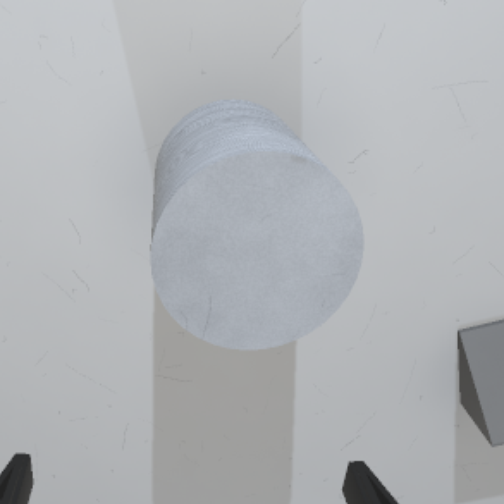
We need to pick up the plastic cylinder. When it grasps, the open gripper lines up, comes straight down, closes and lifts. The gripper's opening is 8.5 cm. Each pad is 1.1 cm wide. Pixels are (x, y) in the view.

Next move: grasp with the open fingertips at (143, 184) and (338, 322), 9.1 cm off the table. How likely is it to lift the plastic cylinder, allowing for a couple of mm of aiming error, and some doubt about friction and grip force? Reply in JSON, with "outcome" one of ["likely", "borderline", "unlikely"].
{"outcome": "likely"}
